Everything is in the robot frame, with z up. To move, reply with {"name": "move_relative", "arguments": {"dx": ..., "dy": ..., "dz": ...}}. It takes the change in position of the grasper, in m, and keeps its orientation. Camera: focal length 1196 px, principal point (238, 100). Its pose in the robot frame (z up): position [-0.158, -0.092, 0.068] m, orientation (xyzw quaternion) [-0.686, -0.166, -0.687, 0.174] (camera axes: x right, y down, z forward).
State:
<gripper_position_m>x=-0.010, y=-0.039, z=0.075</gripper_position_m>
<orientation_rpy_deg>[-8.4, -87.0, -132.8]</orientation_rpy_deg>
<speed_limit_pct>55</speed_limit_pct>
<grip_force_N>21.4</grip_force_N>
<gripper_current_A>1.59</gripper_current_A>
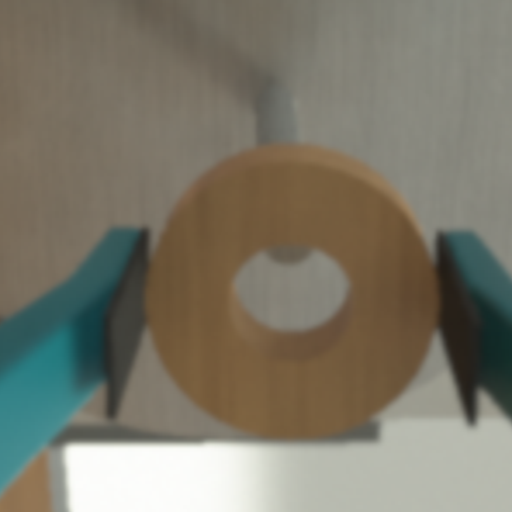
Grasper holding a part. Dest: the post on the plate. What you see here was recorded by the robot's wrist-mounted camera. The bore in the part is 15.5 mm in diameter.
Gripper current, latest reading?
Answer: 1.59 A
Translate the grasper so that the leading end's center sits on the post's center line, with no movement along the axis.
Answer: {"name": "move_relative", "arguments": {"dx": -0.001, "dy": 0.001, "dz": 0.000}}
